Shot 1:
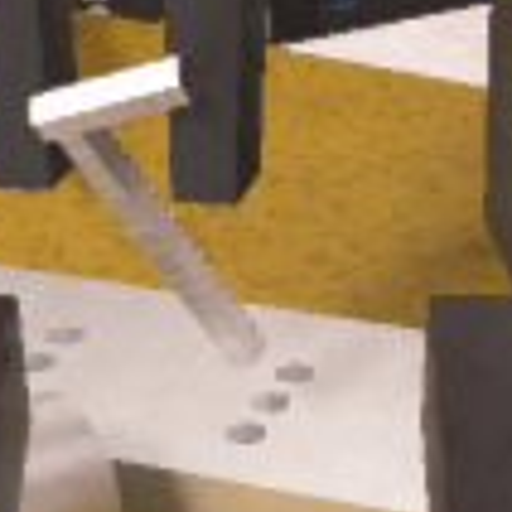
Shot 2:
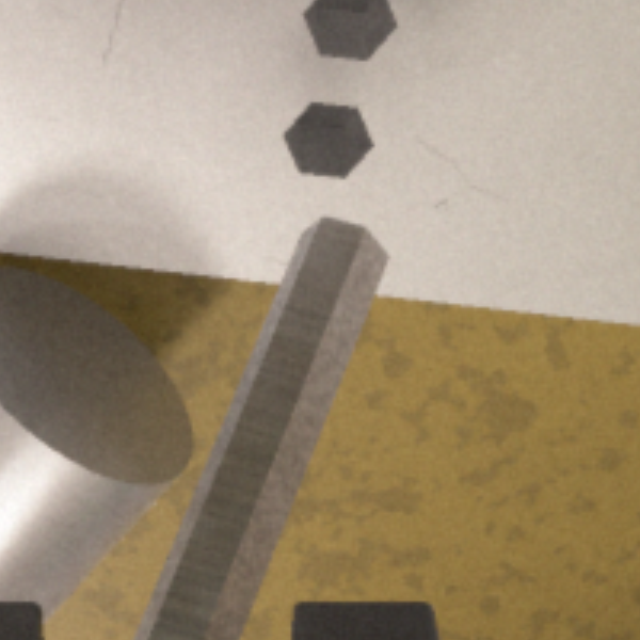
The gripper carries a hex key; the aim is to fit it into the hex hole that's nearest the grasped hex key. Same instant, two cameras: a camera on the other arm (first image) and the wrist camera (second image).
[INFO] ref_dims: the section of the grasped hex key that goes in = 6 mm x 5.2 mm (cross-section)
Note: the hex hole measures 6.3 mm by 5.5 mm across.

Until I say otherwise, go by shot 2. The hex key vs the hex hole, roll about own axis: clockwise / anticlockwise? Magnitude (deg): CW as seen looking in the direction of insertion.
anticlockwise, 8°
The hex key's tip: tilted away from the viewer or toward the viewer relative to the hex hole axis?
toward
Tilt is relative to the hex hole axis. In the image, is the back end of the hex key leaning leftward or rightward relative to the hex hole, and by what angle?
Leftward, 22°
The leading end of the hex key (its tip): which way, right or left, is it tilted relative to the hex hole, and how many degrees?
Right, 22°
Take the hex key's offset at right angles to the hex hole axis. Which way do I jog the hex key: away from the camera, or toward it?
toward
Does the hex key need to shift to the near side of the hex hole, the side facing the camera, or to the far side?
near
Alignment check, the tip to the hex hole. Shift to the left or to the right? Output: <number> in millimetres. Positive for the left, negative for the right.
1
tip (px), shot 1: (248, 352)
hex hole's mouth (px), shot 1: (246, 433)
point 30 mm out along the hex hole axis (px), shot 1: (240, 219)
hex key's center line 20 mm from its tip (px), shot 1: (173, 252)
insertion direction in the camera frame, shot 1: [0.02, 0.91, 0.42]
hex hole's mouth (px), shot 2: (328, 140)
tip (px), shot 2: (346, 240)
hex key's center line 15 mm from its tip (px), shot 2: (268, 436)
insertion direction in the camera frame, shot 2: [0.00, -0.64, 0.77]
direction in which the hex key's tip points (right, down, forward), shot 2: [0.34, -0.86, 0.39]
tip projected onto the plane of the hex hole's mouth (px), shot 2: (339, 148)
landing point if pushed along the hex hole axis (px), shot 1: (251, 436)
